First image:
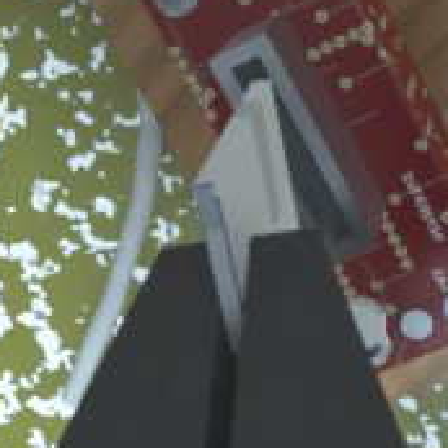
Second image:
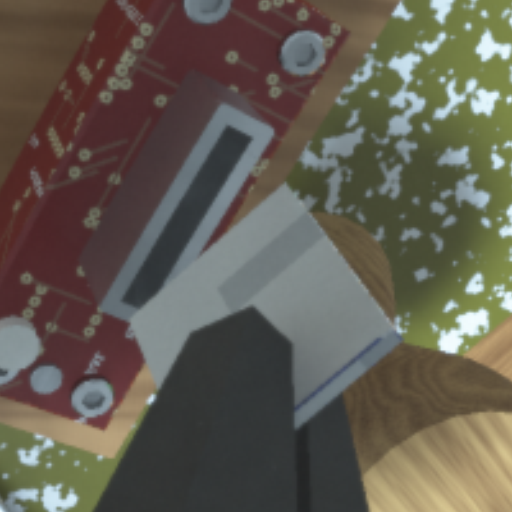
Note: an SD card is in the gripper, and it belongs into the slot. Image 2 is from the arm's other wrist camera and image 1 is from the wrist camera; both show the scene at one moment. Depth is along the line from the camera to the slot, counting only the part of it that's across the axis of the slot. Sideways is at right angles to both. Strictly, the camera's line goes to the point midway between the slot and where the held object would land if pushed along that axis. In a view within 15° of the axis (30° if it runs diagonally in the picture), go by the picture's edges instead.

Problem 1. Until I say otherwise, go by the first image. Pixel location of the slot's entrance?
(293, 153)
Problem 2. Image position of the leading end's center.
(280, 178)
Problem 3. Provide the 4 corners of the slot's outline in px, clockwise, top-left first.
(230, 69), (258, 55), (355, 235), (327, 247)
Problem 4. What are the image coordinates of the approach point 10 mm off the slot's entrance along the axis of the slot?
(280, 179)
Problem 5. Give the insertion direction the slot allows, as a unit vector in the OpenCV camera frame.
[0.13, -0.44, 0.89]
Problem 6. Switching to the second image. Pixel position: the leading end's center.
(210, 255)
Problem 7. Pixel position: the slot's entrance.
(185, 220)
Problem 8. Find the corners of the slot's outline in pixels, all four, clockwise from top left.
(227, 124), (253, 137), (146, 312), (120, 301)
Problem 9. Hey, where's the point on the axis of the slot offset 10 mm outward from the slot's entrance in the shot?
(208, 255)
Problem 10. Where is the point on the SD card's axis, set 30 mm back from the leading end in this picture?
(294, 404)
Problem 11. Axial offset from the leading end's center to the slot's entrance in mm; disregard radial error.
10.1 mm
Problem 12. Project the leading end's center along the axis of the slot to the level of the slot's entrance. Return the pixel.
(187, 220)
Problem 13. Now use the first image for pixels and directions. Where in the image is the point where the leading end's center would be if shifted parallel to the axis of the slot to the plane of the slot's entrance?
(294, 151)
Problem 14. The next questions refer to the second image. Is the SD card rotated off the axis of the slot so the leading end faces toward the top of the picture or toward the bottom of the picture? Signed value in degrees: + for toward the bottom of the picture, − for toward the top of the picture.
-2
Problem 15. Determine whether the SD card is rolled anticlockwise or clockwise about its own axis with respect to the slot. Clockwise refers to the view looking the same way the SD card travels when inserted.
Clockwise
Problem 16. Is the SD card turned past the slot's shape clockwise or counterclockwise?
clockwise
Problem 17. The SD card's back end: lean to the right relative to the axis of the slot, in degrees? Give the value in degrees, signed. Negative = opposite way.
-1
